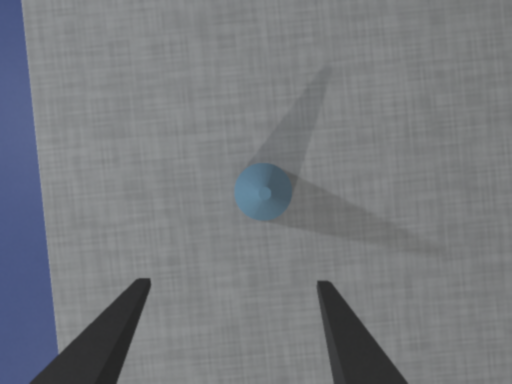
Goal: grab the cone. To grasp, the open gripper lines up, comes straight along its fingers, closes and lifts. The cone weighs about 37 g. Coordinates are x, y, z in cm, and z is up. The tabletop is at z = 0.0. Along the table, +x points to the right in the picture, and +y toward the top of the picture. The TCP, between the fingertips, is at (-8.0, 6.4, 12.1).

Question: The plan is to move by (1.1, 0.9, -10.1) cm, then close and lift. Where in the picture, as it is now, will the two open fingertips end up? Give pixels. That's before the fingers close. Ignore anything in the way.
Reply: (209, 230) and (308, 231)

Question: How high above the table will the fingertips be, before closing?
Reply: 2.0 cm

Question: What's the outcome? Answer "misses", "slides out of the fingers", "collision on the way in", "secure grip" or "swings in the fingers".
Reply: misses

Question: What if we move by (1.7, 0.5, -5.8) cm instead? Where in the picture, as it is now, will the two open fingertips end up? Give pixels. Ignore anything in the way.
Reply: (209, 245) and (328, 247)

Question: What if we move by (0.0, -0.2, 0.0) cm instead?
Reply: (150, 287) and (316, 289)

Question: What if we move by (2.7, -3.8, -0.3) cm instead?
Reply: (214, 364) and (376, 366)

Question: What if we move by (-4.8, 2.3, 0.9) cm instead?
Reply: (25, 230) and (201, 232)

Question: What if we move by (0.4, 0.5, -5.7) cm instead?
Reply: (186, 246) and (306, 248)

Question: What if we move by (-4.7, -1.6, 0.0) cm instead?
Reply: (42, 316) and (207, 319)
